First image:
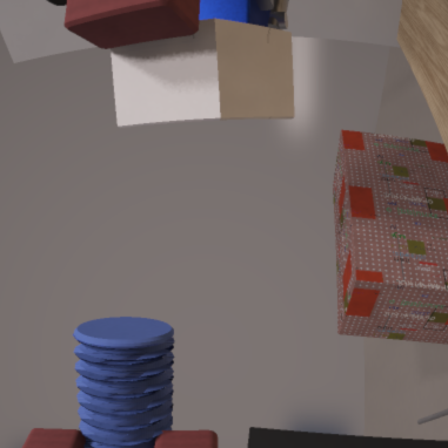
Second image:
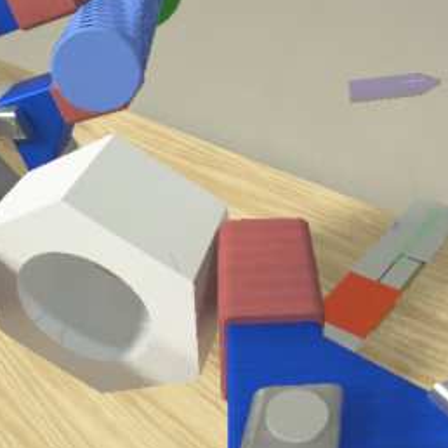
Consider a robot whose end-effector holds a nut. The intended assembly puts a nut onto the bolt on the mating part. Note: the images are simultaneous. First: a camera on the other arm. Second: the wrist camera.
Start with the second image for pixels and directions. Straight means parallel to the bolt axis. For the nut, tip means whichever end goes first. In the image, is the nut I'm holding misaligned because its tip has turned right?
Yes
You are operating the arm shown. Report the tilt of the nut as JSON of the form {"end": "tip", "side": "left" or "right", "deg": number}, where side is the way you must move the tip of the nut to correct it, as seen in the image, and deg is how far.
{"end": "tip", "side": "left", "deg": 14.4}
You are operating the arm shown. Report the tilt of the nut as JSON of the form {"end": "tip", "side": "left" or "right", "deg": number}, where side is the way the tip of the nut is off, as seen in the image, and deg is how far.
{"end": "tip", "side": "right", "deg": 14.4}
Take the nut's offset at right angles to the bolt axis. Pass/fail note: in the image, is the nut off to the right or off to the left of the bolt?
Off to the right
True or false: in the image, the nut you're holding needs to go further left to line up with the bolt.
True
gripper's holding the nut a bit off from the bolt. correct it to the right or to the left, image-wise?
to the left
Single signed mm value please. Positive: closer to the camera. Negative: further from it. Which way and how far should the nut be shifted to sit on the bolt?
4.2
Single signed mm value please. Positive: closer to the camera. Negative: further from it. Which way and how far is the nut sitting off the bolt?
-4.2
